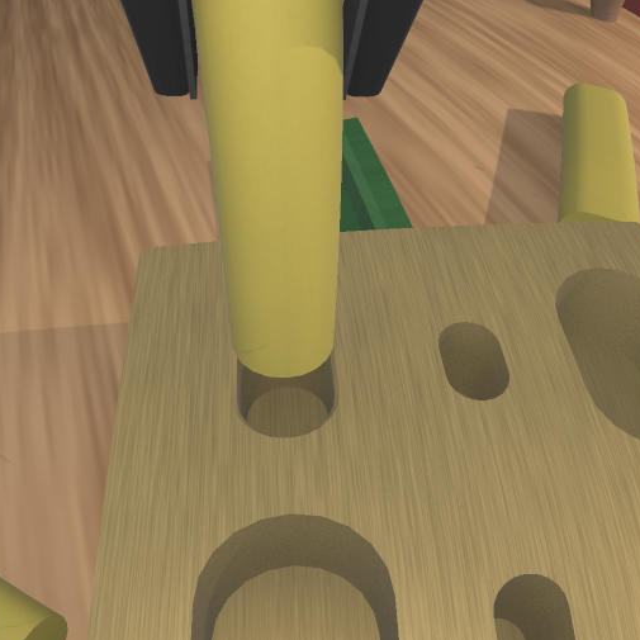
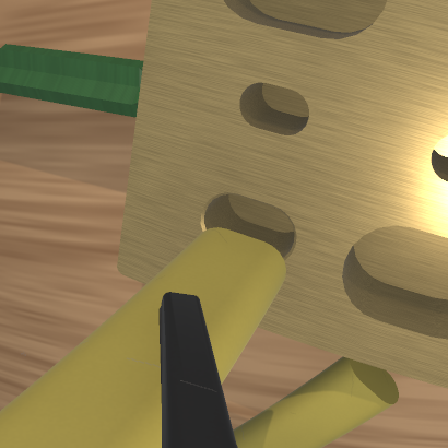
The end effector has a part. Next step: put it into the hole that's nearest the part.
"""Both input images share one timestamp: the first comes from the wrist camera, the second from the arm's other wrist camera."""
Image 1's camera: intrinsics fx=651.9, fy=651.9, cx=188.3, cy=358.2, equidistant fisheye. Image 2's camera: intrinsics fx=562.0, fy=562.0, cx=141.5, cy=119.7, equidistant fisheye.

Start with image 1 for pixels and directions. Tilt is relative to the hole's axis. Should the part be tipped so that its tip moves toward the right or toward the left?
Its tip should move toward the right.
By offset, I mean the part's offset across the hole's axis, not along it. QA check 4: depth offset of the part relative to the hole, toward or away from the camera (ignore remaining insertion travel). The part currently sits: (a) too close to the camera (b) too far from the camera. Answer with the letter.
a
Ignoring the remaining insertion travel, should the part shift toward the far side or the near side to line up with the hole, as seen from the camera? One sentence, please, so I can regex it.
It should shift toward the far side.
